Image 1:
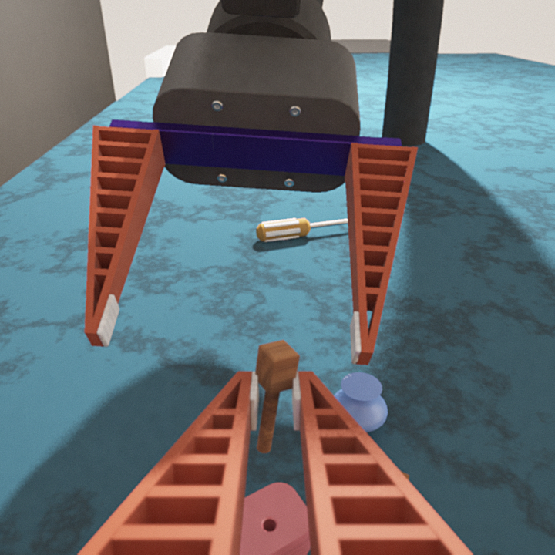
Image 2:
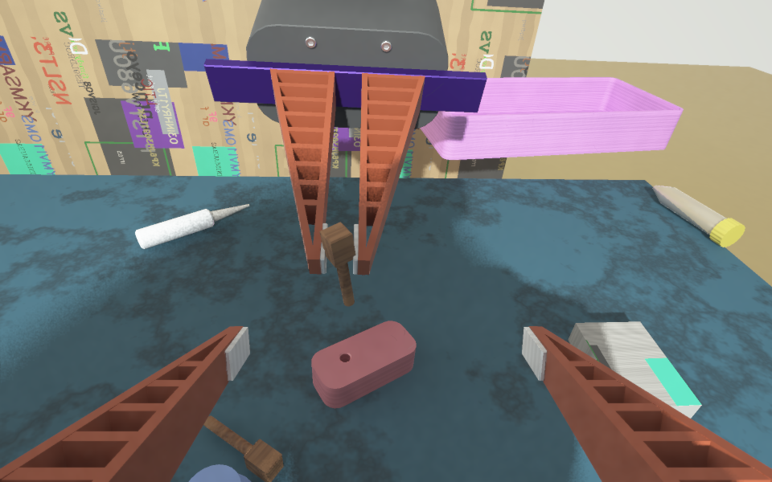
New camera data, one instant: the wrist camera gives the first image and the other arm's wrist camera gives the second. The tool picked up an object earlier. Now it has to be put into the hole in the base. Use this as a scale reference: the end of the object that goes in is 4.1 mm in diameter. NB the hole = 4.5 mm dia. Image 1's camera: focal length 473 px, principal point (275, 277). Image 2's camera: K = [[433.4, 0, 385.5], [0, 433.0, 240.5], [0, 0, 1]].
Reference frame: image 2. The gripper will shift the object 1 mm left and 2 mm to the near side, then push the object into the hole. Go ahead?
Not yet. That move goes the wrong way. Swing the object's rear end 8° right and 5° to the far side, pivoting on its bottom. Shift the object 1 mm left and 2 mm to the far side. Then slide it straight in.
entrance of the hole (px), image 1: (269, 524)
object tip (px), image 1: (263, 447)
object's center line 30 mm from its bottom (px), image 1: (277, 363)
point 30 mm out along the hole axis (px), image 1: (269, 462)
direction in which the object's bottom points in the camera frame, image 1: [-0.13, 0.90, 0.42]
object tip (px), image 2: (349, 302)
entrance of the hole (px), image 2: (345, 357)
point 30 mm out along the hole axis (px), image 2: (345, 306)
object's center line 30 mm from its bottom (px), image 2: (337, 242)
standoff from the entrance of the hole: 34 mm
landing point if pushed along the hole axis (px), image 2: (348, 360)
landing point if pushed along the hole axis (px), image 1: (264, 518)
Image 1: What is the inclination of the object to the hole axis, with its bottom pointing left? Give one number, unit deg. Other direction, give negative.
8
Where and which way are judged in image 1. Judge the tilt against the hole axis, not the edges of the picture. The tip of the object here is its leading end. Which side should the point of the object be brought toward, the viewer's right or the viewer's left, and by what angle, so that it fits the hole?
The viewer's right, 8°
